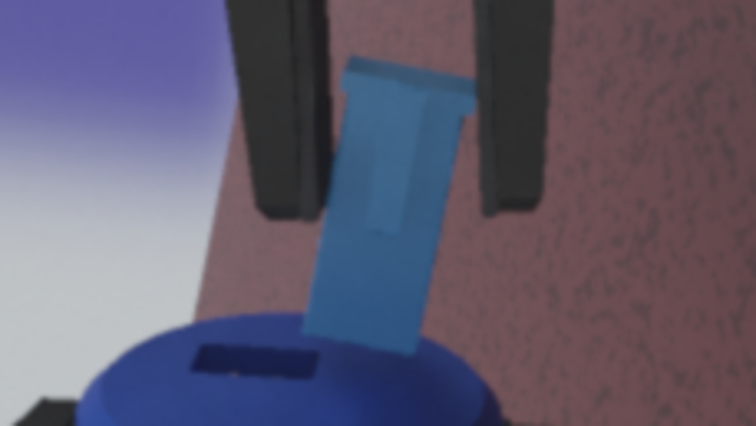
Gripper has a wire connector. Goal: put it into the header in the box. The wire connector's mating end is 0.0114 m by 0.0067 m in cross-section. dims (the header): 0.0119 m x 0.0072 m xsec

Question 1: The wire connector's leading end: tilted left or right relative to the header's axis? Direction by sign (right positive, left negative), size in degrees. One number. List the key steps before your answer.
Leading end at x=361, y=332
20 mm back along its center line: x=399, y=141
If it were straight, that would be at x=374, y=135
The difference has a component of 24.1 px right
At about 10.21 px/mm, that's 24.1 / 10.21 = 2.4 mm
Its back end leans asin(2.4 / 20) = 7° that way, so its leading end points left
Answer: -7
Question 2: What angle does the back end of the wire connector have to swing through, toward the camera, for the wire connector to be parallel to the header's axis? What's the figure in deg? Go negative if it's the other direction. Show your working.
Leading end at x=361, y=332
20 mm back along its center line: x=399, y=141
If it were straight, that would be at x=374, y=135
The difference has a component of 2.8 px toward the camera
At about 2.49 px/mm, that's 2.8 / 2.49 = 1.1 mm
Its back end leans asin(1.1 / 20) = 3° that way, so its leading end points away from the camera
Answer: -3
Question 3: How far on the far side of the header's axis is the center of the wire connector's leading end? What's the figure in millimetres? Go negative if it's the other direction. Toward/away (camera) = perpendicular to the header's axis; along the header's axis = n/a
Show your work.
Leading end at x=361, y=332, header at x=255, y=361
Gap along the axis ≈ 2.1 mm
Pushed straight in, it lands at x=360, y=352
Its miss has a component of 12.0 px away from the camera
Scale that way ≈ 4.11 px/mm
Offset = 12.0 / 4.11 = 2.9 mm
Answer: 2.9
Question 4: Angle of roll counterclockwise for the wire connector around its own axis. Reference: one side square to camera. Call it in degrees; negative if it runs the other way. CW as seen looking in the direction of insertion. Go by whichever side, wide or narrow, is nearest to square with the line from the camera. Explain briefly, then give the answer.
Across its leading end, its midline runs from x=305, y=321 to x=417, y=343
Square to the camera, that would run from x=305, y=321 to x=417, y=342
So it's rolled about 1° clockwise
Answer: -1
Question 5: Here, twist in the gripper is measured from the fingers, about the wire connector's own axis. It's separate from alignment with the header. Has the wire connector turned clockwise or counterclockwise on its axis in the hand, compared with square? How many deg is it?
1° clockwise
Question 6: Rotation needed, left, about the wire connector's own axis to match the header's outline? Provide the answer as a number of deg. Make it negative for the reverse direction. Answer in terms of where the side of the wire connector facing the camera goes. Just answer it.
-1
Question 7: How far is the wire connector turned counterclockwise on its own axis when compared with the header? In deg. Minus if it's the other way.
-1
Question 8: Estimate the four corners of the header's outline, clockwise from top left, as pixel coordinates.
x=201, y=342, x=320, y=350, x=313, y=380, x=186, y=372
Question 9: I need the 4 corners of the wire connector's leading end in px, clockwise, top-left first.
x=310, y=307, x=419, y=329, x=416, y=358, x=301, y=335
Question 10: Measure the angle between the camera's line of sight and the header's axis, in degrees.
67
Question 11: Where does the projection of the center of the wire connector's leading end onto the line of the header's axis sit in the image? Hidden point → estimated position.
x=256, y=340
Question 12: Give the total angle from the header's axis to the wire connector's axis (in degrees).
7
